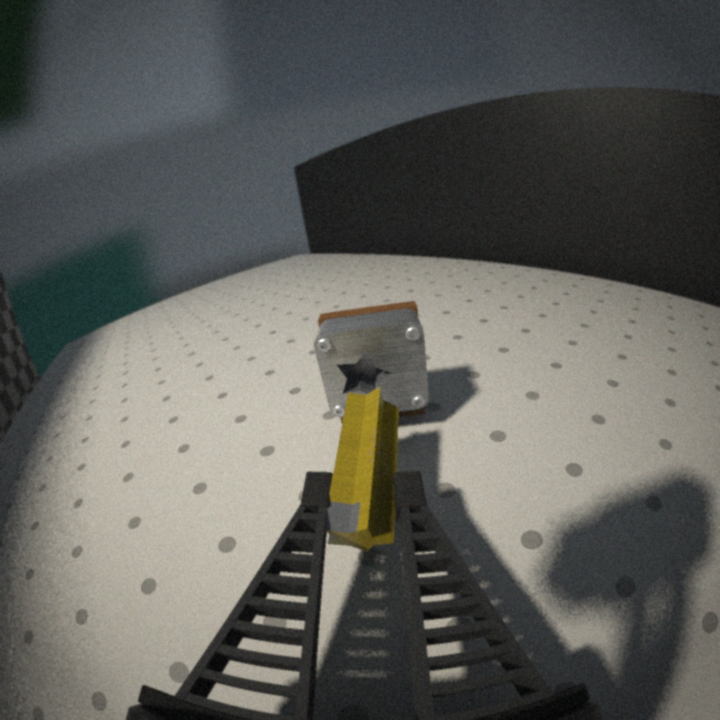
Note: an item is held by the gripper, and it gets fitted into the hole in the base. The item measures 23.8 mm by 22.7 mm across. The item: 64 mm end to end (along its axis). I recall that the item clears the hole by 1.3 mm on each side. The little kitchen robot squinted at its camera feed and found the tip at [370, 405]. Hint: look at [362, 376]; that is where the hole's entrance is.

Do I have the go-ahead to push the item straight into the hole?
No. Tilt the item's rear end 3.9° right and 10.7° toward the camera, pivoting on its tip. Turn it 8.8° counterclockwise, as seen from its rear end. Shift the item 4 mm left and 3 mm toward the camera. Then slide it straight in.
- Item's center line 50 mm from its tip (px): [359, 505]
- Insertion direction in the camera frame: [0.03, -0.45, 0.89]
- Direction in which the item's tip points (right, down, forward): [0.10, -0.61, 0.79]
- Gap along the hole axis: 21 mm
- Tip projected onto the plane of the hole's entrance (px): [371, 381]
